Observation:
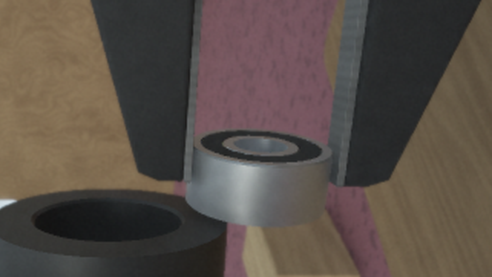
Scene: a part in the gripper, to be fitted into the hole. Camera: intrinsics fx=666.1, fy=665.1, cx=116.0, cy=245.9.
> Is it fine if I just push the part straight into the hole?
No. Tilt the part's tail end 5 degrees further from the camera, pivoting on its leading end. Move the part 22.2 mm to the left and 7.8 mm nearer to the camera. Then push it straight in.
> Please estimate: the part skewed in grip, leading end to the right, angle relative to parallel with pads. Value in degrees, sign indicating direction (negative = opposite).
0
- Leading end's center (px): (253, 201)
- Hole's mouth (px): (108, 217)
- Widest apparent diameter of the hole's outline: 147 px
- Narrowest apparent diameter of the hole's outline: 42 px
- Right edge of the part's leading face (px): (323, 205)
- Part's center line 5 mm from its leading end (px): (257, 171)
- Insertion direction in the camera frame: [0.00, 0.95, 0.33]
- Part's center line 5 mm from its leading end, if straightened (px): (256, 170)
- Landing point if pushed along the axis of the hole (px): (253, 208)
